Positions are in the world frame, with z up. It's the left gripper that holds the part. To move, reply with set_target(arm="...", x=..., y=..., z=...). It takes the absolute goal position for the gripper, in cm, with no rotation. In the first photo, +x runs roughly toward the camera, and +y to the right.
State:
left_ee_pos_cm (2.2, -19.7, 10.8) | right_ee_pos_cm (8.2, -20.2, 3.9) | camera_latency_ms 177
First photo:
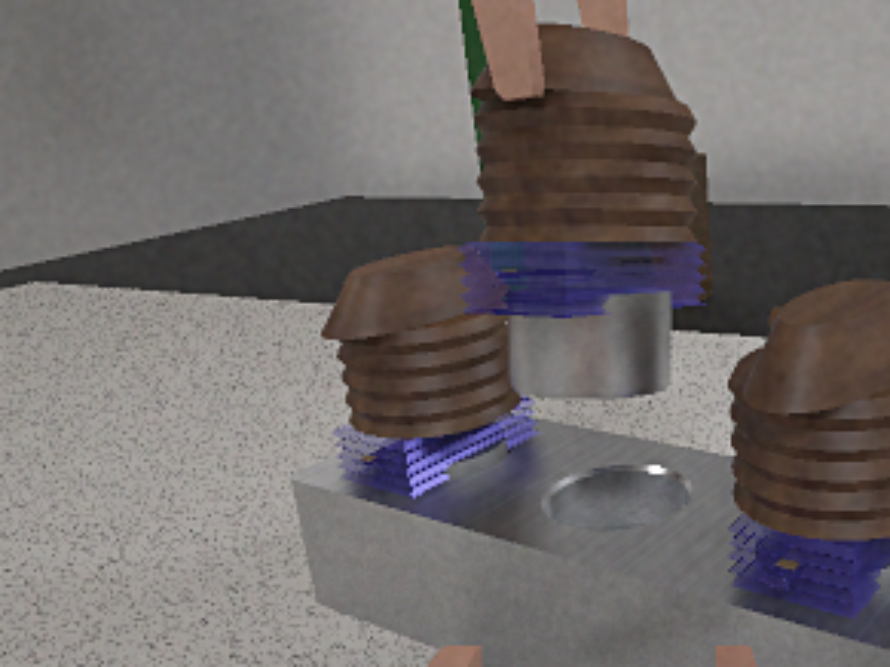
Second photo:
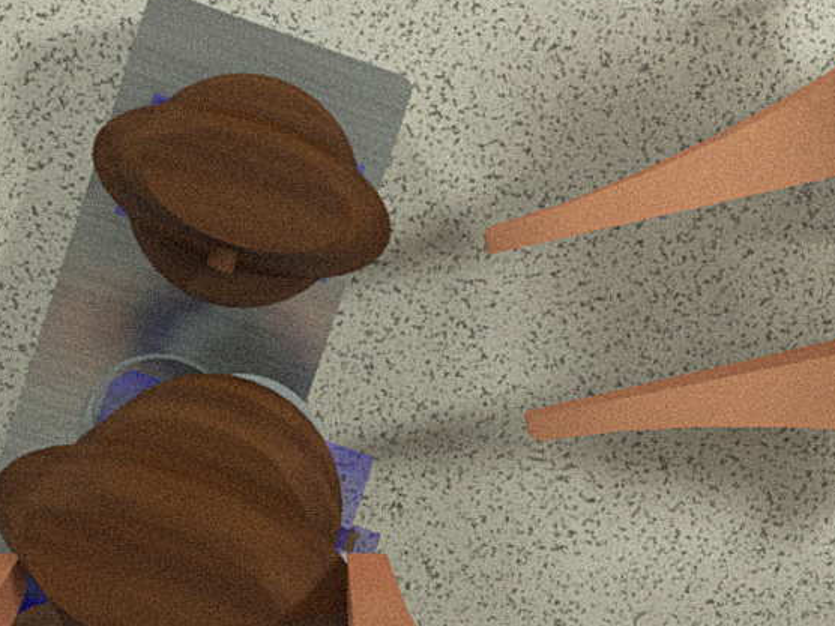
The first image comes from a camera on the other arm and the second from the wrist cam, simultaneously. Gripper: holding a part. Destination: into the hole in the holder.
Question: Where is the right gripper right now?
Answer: (8.2, -20.2, 3.9)
